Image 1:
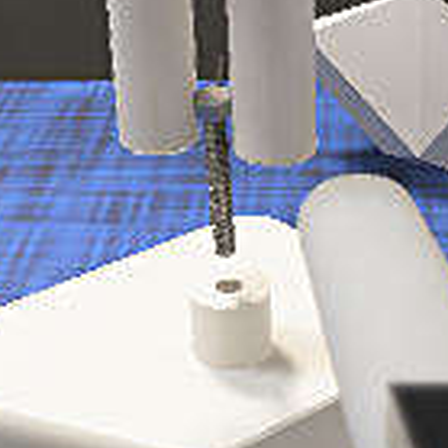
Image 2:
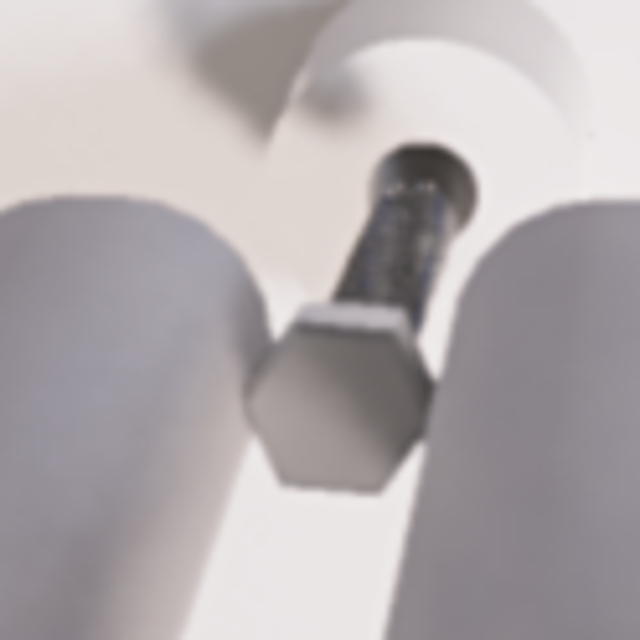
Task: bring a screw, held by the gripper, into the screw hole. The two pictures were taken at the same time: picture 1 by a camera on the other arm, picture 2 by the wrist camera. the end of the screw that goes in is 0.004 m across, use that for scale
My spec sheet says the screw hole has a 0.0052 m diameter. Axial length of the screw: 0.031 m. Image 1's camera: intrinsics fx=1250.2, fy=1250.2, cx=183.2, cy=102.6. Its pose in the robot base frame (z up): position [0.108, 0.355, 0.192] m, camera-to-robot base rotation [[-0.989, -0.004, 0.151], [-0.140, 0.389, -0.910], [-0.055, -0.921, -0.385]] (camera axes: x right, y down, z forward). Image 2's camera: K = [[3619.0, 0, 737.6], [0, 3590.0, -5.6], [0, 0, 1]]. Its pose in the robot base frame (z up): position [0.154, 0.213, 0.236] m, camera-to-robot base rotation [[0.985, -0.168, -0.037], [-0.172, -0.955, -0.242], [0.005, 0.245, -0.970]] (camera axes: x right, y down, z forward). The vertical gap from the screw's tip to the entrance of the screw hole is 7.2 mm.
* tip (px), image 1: (225, 251)
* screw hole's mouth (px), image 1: (229, 285)
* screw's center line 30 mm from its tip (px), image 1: (213, 98)
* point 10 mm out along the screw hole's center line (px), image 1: (226, 235)
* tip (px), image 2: (412, 226)
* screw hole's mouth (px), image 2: (423, 194)
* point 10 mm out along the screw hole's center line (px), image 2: (404, 263)
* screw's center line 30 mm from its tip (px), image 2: (338, 406)
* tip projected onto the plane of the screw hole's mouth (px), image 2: (425, 178)
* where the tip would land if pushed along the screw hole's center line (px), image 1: (227, 287)
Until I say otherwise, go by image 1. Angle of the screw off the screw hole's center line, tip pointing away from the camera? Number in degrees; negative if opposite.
+5
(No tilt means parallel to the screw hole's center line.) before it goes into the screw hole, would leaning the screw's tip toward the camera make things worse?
no
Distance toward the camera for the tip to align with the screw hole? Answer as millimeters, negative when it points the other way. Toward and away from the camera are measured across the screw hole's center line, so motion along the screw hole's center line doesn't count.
-1
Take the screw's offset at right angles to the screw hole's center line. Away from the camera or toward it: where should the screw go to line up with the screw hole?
Away from it
